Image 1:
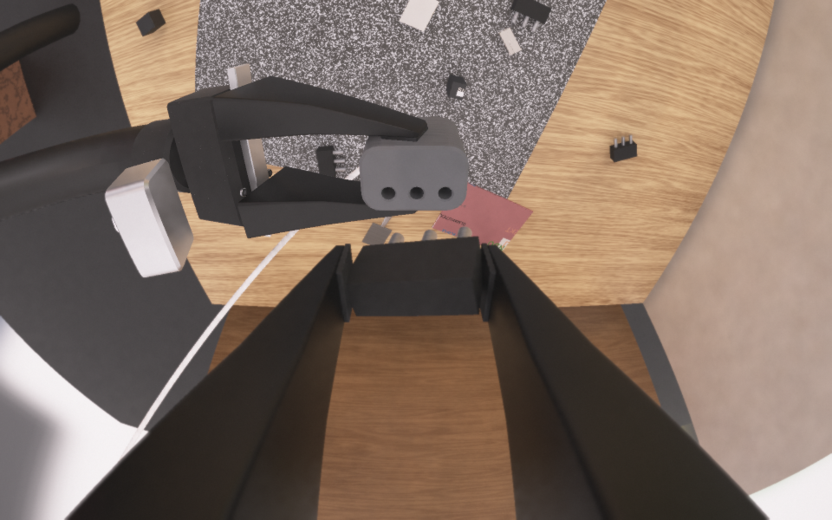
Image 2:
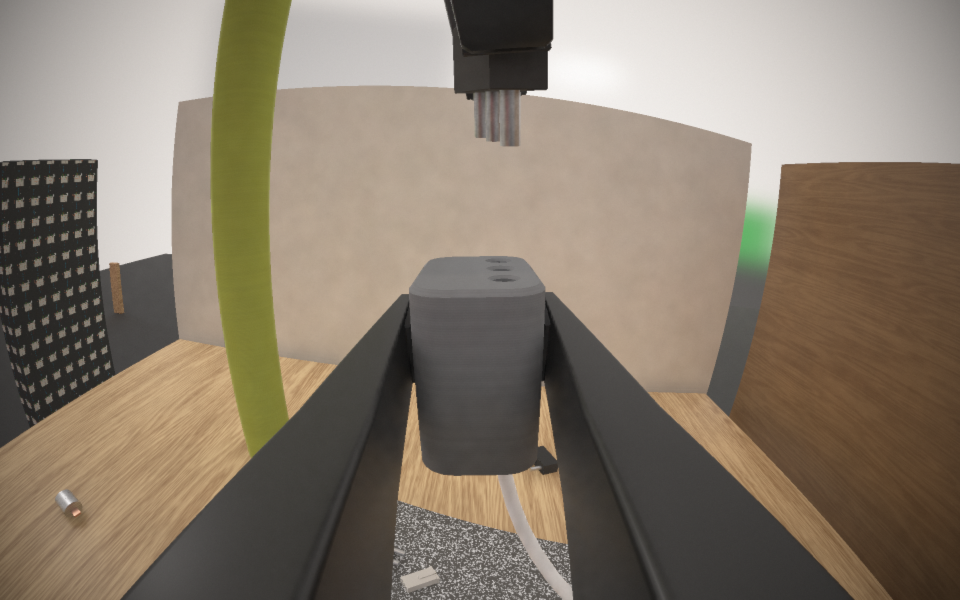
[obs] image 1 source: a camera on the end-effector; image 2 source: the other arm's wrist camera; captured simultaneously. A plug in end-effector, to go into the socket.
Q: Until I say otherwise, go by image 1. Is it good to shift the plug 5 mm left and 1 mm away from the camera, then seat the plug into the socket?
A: No. Tilt the plug's tail end 13 degrees right, pivoting on its leading end. Twist it 14 degrees clockwise, as seen from its tail end. Then make that move, and guide it straight in.
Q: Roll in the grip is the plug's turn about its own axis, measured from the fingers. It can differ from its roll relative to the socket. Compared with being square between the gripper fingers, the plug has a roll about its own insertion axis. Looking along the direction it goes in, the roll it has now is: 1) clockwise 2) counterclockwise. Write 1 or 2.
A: 2
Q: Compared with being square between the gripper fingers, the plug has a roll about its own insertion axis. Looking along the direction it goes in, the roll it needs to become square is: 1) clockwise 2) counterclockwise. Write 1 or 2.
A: 1
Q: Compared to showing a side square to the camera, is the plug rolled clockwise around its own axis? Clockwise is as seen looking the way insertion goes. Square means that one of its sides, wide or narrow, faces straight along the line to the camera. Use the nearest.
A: no
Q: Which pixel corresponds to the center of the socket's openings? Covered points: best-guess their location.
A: [416, 193]
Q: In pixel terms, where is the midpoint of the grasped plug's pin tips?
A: [430, 235]
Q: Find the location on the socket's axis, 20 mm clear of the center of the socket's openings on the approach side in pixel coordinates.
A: [416, 218]
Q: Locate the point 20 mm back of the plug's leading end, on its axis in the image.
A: [418, 271]
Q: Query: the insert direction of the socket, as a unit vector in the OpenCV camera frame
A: [0.00, -0.62, 0.79]
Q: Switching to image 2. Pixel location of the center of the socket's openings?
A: [501, 268]
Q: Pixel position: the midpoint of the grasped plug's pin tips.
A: [495, 140]
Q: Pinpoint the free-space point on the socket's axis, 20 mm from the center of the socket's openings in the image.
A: [500, 189]
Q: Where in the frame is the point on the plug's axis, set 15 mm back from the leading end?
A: [494, 83]
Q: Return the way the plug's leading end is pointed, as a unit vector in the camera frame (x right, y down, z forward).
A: [0.02, 0.88, 0.47]
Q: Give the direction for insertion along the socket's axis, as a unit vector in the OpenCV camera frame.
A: [0.01, 0.97, 0.26]
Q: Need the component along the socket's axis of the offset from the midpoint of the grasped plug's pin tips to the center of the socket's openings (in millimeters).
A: 33
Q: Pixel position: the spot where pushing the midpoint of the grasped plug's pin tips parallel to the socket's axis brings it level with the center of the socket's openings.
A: [496, 265]
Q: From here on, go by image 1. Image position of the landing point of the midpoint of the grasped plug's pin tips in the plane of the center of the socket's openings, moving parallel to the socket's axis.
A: [427, 191]
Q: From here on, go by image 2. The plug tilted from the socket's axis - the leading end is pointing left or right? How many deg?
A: 0 degrees
